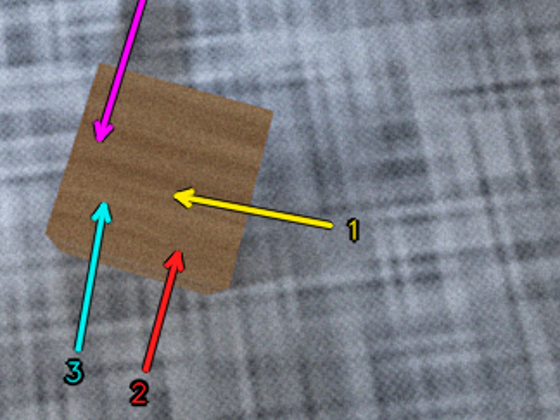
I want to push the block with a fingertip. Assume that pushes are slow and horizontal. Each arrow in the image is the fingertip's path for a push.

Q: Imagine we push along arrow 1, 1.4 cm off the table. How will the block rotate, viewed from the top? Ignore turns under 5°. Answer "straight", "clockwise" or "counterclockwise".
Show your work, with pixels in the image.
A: The push goes from [330, 225] to [177, 195].
In the image, it goes mostly left.
The center of mass is at [157, 187]. Projected to the push's height, it's at [156, 191].
The push's line passes through the center of mass.
Pushing left, through the center of mass, slides it with almost no turn.
Answer: straight
